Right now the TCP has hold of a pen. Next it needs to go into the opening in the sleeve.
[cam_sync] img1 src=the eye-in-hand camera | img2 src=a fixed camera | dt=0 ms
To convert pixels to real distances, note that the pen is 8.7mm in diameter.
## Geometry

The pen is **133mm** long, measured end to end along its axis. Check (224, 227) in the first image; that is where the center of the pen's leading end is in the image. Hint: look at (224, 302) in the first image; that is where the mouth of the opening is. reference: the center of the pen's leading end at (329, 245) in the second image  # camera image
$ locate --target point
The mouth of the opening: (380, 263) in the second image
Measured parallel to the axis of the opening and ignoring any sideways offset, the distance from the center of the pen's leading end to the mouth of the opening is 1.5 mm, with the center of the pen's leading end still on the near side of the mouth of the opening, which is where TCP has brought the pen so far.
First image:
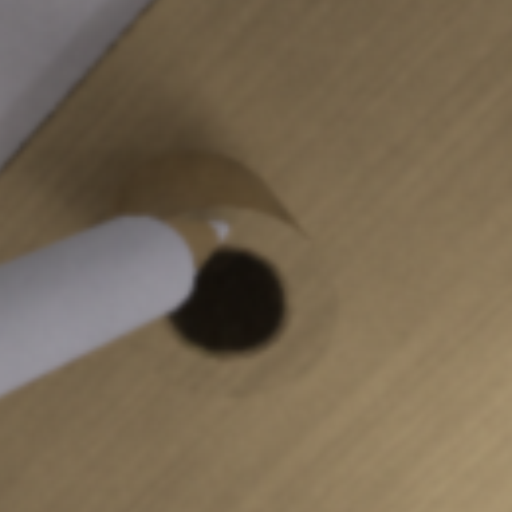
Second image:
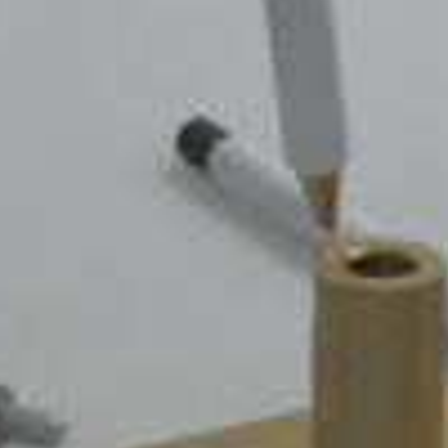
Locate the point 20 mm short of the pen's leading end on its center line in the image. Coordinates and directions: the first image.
(127, 271)
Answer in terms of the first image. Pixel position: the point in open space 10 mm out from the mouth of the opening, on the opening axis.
(234, 326)
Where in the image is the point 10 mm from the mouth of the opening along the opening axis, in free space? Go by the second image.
(382, 193)
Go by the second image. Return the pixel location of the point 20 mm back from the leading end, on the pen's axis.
(315, 139)
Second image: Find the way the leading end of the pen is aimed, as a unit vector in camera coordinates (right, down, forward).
[0.11, 0.64, 0.76]
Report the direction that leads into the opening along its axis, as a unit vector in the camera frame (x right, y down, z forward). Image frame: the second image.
[0.00, 0.90, 0.43]
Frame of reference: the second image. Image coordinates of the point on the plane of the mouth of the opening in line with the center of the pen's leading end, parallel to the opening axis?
(329, 256)
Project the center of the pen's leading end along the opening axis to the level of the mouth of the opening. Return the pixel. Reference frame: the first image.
(222, 225)
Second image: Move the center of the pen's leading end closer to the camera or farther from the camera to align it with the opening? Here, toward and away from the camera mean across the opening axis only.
Closer
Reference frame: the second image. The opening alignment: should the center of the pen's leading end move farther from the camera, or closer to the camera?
Closer
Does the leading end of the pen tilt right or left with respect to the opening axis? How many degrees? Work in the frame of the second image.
6 degrees right
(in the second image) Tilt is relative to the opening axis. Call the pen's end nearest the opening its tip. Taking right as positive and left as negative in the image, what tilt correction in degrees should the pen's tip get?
-6°
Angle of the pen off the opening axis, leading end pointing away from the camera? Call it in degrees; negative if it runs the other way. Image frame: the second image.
25
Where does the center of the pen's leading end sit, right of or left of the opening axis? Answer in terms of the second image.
Left
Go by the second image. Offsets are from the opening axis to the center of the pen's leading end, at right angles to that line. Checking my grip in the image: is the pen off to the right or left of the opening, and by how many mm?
Left, 7.0 mm
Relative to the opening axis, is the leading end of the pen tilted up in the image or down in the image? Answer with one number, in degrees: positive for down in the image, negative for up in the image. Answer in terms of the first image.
-4
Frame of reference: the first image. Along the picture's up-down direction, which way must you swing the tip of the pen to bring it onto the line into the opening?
Downward
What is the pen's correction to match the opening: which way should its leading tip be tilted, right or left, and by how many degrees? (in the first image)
Left, 25 degrees
